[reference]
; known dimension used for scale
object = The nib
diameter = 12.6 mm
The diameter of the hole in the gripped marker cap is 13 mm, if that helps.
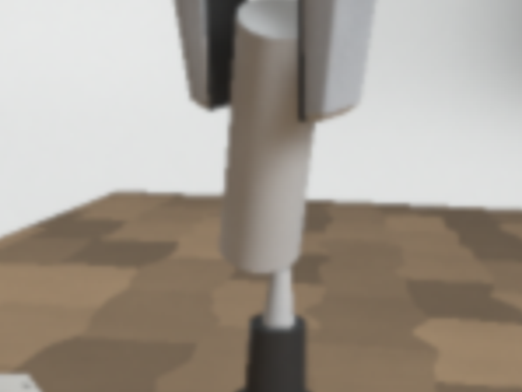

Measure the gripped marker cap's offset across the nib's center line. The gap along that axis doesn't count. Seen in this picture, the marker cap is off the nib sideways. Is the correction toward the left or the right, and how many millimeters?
Toward the right, 4.3 mm

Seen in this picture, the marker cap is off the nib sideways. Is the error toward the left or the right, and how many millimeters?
Toward the left, 4.3 mm

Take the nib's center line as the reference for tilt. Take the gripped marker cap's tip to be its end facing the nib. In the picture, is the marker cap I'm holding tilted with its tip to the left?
Yes

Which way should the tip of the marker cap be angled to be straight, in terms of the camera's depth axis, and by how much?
Toward the camera, 17°

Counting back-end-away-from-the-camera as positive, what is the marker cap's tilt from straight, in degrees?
-17 degrees

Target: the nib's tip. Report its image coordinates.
(280, 268)

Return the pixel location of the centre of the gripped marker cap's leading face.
(258, 249)

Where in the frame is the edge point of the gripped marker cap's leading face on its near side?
(257, 273)

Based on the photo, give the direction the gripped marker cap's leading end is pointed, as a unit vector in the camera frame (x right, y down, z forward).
[-0.04, 0.73, 0.68]

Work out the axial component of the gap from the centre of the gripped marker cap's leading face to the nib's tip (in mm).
2.8 mm

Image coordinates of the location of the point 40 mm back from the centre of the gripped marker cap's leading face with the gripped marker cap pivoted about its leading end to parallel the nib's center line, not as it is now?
(266, 42)

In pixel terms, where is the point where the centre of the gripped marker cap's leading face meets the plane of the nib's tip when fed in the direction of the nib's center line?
(258, 262)
